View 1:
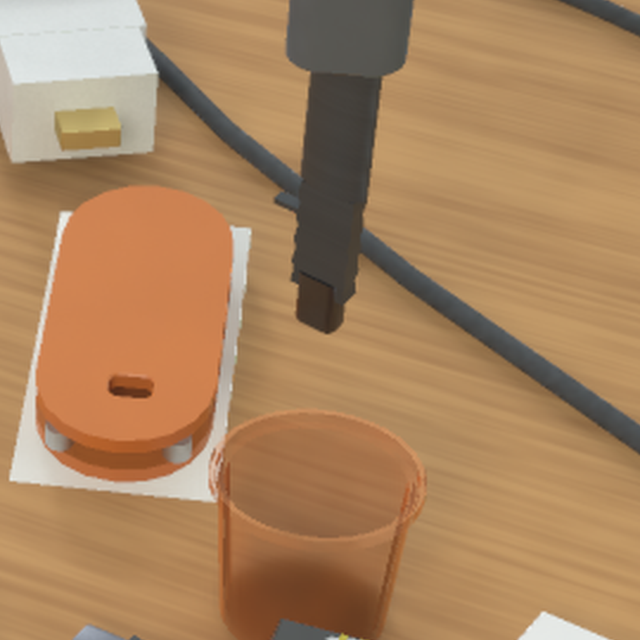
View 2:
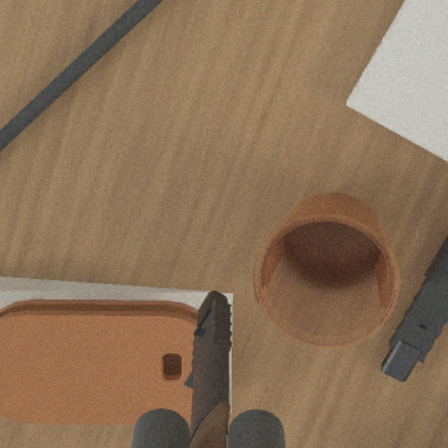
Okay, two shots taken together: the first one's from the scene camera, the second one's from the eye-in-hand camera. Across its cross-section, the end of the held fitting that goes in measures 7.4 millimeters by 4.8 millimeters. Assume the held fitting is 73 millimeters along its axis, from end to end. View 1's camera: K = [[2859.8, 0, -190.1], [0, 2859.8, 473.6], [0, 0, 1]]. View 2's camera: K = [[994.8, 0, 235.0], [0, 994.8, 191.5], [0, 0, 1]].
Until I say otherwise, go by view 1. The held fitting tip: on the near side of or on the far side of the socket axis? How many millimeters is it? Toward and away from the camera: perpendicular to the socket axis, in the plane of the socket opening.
Near side, 11.8 mm
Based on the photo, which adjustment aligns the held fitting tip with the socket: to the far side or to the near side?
Far side
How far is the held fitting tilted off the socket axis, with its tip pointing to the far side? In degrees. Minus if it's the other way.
0
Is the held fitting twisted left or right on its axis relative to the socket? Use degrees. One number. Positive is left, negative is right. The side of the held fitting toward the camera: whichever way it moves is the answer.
29
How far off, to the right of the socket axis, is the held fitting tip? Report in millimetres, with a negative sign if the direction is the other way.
30.1
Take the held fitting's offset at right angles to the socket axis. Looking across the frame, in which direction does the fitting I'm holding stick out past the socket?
To the right.
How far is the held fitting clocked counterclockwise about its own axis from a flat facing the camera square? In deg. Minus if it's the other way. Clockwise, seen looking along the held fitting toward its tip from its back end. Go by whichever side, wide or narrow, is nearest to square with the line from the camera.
-28
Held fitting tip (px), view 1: [319, 319]
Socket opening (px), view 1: [131, 385]
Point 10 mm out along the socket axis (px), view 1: [132, 344]
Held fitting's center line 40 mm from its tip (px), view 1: [340, 127]
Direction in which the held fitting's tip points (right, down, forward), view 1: [0.05, 0.68, 0.73]
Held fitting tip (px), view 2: [212, 305]
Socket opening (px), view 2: [172, 367]
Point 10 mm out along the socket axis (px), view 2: [170, 386]
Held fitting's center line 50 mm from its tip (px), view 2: [209, 421]
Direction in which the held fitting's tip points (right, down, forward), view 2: [-0.01, -0.29, 0.96]
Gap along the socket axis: 29.9 mm
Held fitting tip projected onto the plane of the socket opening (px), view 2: [213, 258]
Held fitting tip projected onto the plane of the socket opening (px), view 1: [304, 447]
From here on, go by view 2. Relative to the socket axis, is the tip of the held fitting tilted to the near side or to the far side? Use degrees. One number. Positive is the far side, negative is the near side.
0
